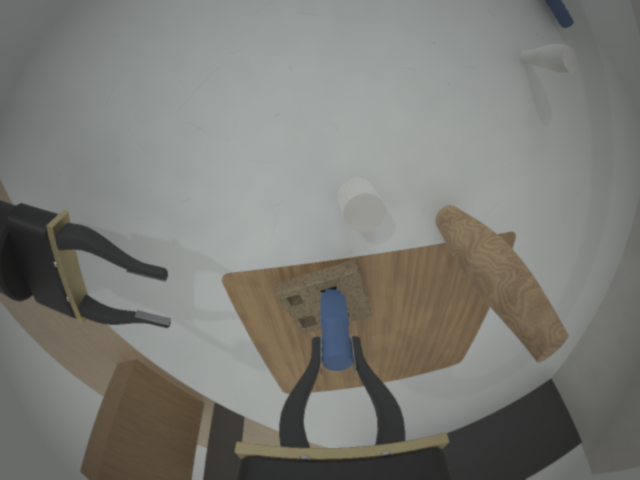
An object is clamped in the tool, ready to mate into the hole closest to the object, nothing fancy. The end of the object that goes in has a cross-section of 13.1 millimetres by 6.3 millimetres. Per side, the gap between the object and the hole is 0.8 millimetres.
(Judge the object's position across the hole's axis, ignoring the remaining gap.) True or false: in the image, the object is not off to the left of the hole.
True

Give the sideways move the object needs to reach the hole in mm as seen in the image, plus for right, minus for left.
-2.3 mm

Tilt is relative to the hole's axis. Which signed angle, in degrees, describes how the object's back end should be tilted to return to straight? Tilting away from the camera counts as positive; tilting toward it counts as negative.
+9.8°

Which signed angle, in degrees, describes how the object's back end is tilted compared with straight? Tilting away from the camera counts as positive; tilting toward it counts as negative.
-9.8°

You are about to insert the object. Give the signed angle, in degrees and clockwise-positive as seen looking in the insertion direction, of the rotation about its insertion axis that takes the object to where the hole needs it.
-27.7°

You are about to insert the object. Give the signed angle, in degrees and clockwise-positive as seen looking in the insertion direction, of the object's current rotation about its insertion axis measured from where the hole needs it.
+27.7°

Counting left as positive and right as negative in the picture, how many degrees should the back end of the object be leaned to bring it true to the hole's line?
-1.8°

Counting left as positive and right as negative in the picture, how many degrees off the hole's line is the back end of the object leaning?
1.8°
